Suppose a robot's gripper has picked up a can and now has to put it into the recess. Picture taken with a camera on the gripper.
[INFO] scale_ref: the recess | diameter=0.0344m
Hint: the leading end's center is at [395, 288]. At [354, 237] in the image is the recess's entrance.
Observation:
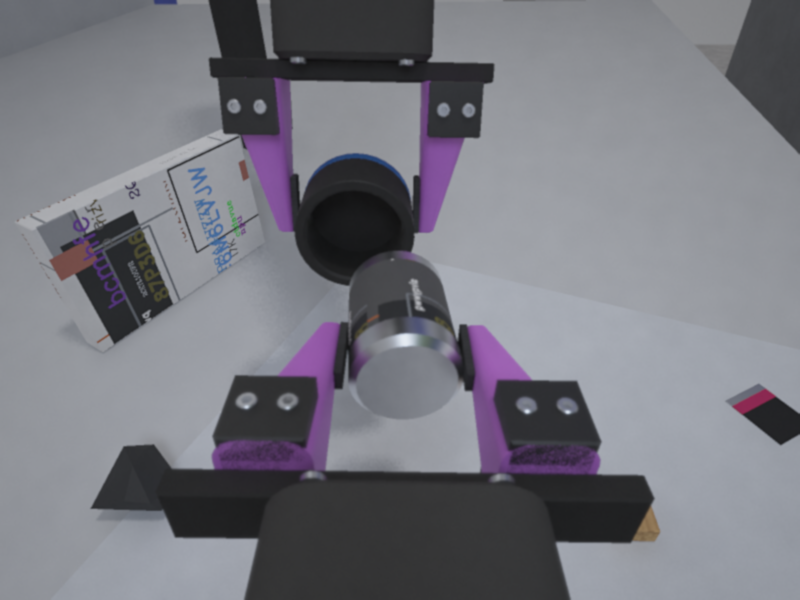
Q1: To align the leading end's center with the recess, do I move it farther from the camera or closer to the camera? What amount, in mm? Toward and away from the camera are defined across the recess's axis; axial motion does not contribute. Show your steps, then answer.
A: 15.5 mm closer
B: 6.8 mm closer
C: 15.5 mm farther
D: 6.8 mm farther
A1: Leading end at [395, 288], recess at [354, 237]
Gap along the axis ≈ 21.1 mm
Pushed straight in, it lands at [394, 255]
Its miss has a component of 16.8 px farther from the camera
Scale that way ≈ 2.46 px/mm
Offset = 16.8 / 2.46 = 6.8 mm
=> B

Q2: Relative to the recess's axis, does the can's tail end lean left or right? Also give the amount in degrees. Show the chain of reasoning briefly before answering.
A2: Leading end at [395, 288]
30 mm back along its center line: [402, 348]
If it were straight, that would be at [397, 348]
The difference has a component of 4.9 px right
At about 3.59 px/mm, that's 4.9 / 3.59 = 1.4 mm
Its tail end leans asin(1.4 / 30) = 3° that way, so its leading end points left
=> 3° right

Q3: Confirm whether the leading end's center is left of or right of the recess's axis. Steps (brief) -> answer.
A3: Leading end at [395, 288], recess at [354, 237]
Gap along the axis ≈ 21.1 mm
Pushed straight in, it lands at [394, 255]
Its miss has a component of 39.5 px right
Scale that way ≈ 2.82 px/mm
Offset = 39.5 / 2.82 = 14.0 mm
=> Right

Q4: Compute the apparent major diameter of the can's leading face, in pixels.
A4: 80

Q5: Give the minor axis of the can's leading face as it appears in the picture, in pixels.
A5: 66

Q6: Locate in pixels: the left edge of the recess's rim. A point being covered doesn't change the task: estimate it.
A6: [305, 236]

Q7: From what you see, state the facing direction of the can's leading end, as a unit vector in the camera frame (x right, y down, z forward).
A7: [-0.08, -0.58, 0.81]

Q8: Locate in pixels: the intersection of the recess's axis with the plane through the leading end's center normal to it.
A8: [352, 269]
